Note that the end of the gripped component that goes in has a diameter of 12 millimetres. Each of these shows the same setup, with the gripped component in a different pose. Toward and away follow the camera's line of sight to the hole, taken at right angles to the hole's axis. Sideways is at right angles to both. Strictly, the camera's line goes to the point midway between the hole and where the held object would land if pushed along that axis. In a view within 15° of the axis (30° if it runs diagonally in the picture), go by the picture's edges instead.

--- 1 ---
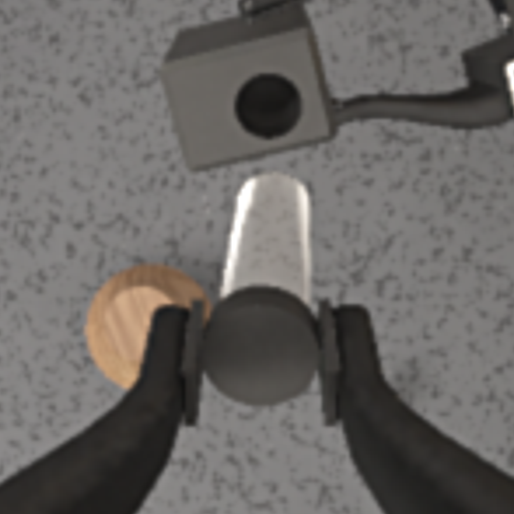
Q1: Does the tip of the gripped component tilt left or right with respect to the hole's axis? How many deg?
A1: Right, 3 degrees
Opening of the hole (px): (268, 106)

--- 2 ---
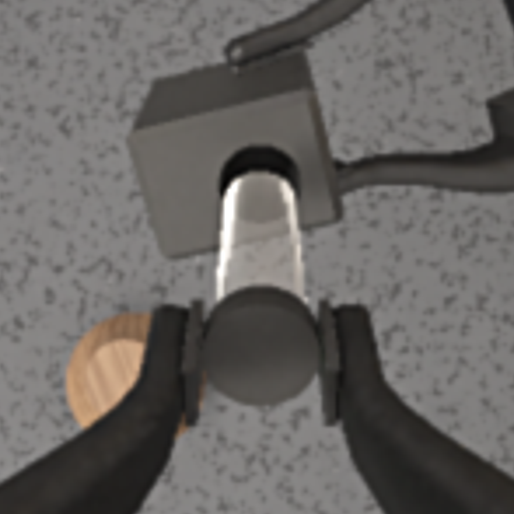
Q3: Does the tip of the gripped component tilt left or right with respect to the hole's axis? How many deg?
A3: 0 degrees
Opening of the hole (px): (260, 184)

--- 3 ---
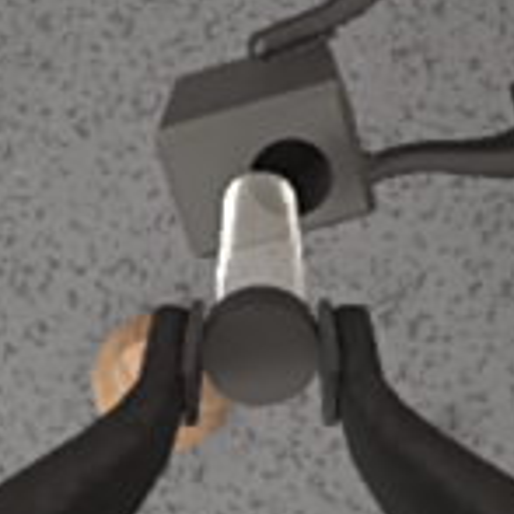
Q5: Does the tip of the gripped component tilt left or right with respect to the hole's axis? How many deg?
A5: 0 degrees
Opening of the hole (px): (290, 178)

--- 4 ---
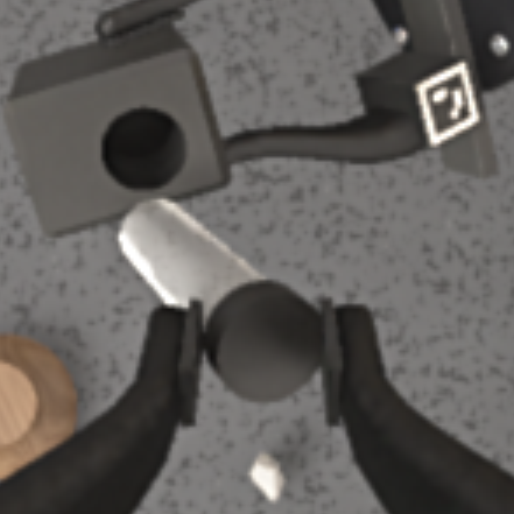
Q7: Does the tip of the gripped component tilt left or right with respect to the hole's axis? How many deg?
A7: Left, 12 degrees
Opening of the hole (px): (144, 149)

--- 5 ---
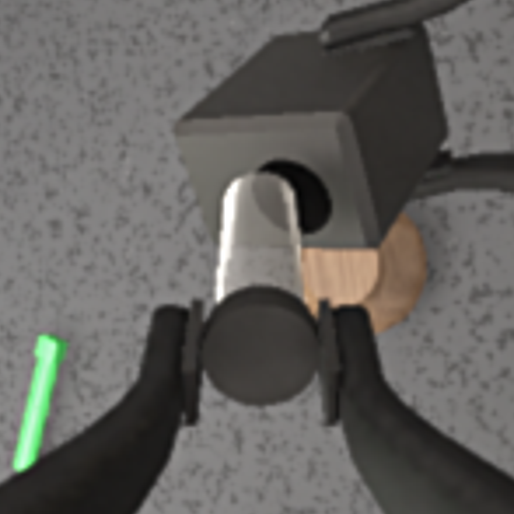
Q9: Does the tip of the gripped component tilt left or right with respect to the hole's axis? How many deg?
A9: Left, 14 degrees
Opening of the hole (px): (291, 197)

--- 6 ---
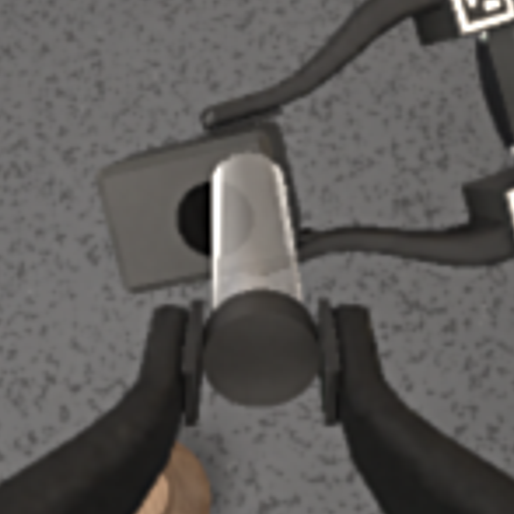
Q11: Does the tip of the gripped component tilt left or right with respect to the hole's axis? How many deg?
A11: Left, 7 degrees
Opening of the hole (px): (214, 219)

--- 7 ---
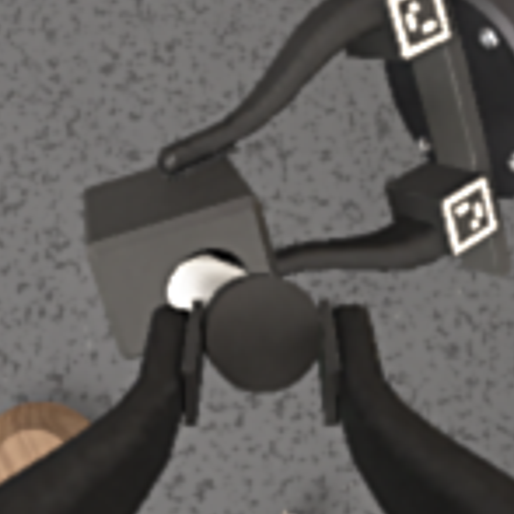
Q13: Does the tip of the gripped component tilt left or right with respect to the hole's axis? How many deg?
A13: Left, 6 degrees
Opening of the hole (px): (212, 284)
